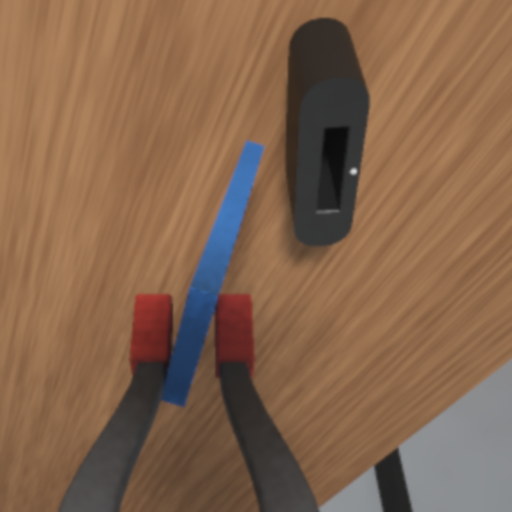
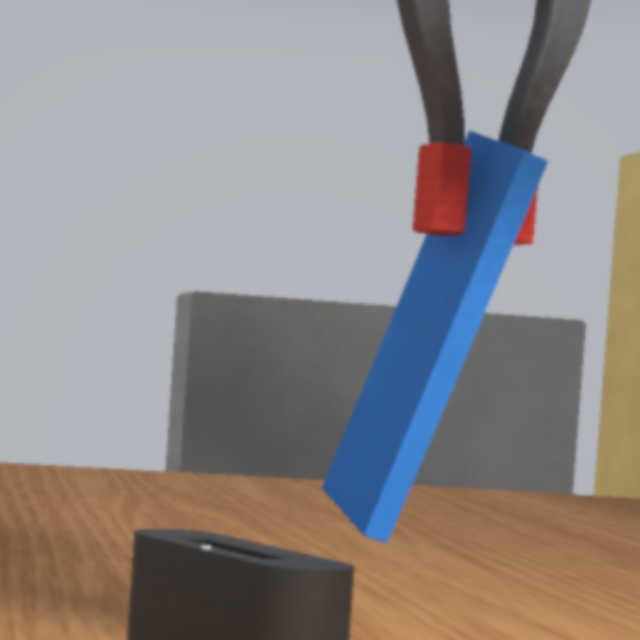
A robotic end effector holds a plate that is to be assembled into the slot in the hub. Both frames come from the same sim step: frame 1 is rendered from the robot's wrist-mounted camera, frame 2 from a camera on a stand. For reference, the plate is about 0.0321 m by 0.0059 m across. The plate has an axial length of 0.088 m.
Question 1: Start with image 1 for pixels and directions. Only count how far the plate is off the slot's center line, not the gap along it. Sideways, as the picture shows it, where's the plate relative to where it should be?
Too far left
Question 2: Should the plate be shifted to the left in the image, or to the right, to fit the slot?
It should be shifted to the right.
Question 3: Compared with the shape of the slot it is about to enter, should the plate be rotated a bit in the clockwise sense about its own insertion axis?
No
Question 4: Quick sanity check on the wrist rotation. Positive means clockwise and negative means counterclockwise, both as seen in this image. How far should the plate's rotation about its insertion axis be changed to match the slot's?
-16°
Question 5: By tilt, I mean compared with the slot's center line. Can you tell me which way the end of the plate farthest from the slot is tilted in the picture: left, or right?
Left
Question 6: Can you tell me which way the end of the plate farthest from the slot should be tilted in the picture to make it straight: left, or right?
Right
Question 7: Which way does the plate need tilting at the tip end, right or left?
Left
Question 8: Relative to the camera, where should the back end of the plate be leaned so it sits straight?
Away from the camera
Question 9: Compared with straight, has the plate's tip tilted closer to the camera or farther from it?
Farther from the camera.
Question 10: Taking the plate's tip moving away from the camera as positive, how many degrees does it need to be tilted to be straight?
-18°
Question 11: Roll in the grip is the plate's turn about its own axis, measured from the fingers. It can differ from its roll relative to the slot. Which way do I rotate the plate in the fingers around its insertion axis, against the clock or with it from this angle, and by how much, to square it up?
Against the clock, 14°
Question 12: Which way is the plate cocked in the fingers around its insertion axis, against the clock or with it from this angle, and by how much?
With the clock, 14°
